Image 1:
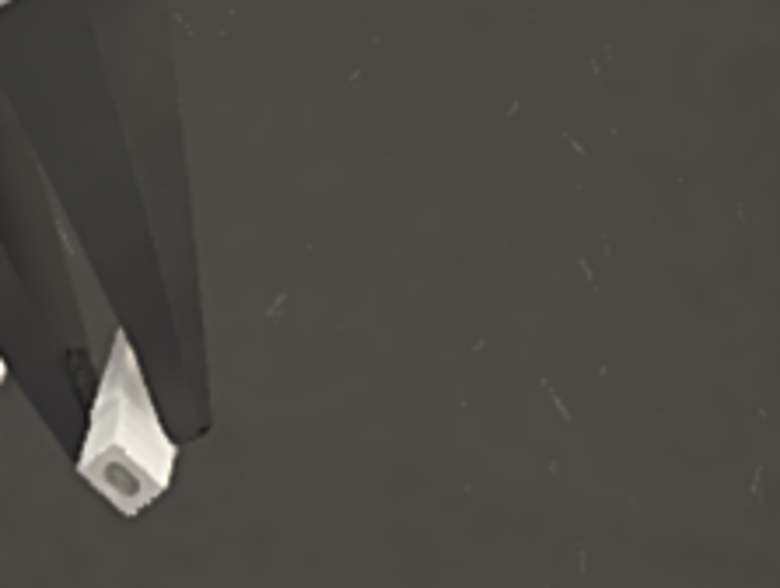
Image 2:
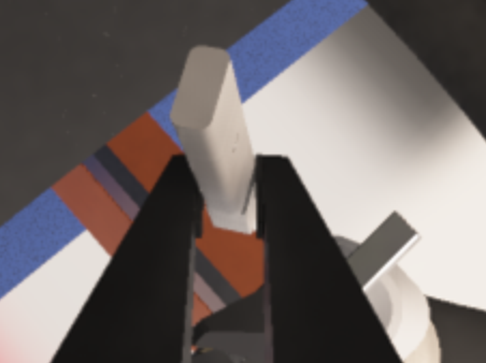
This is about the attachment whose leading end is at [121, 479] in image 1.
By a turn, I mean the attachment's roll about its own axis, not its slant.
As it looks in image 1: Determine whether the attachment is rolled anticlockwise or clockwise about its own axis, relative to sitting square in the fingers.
Anticlockwise
